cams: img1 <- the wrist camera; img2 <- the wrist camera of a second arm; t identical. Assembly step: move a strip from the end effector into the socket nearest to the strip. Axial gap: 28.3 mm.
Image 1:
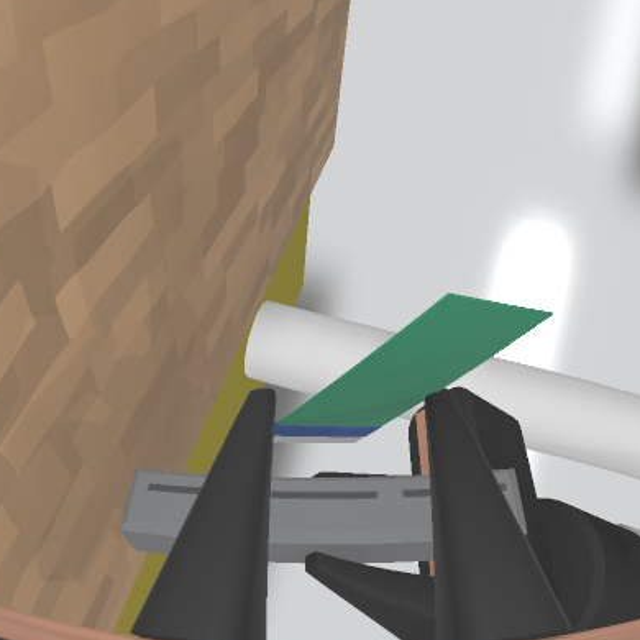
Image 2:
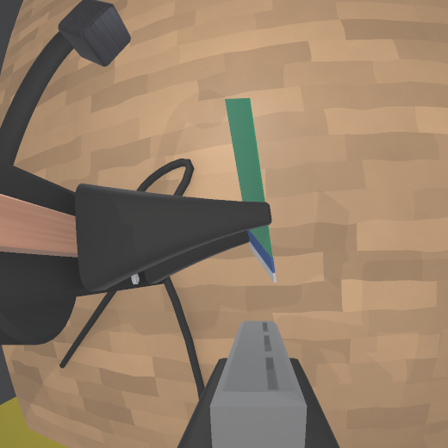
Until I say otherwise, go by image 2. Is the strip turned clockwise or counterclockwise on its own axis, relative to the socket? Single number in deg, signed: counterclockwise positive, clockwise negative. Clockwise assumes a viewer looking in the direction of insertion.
17

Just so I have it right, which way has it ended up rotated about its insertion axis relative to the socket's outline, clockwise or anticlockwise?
Anticlockwise

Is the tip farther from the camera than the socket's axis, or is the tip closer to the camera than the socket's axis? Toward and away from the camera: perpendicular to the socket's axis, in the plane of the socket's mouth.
Farther

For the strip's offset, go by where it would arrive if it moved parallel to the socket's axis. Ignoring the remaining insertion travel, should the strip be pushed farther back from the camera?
No.

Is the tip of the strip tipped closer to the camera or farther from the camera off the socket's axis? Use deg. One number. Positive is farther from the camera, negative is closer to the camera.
36

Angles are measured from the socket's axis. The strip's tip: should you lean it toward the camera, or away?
toward

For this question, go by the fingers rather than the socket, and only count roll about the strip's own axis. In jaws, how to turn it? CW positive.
+14°
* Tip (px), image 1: (307, 441)
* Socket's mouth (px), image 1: (324, 494)
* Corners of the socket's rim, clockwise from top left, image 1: (272, 490), (376, 490), (377, 497), (271, 497)
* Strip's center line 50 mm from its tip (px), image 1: (470, 331)
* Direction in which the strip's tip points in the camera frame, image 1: [-0.56, 0.60, 0.57]
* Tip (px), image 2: (262, 264)
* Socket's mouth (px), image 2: (267, 341)
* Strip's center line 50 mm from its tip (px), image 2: (239, 124)
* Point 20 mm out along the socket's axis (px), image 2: (267, 287)
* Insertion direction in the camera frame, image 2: [0.00, 1.00, -0.05]
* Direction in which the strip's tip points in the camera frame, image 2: [0.14, 0.83, 0.54]
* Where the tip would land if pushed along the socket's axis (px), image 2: (262, 340)
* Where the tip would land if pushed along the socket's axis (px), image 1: (316, 501)

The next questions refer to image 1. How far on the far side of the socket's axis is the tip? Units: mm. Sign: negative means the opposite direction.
-1.6

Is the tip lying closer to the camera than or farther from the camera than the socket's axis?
Closer
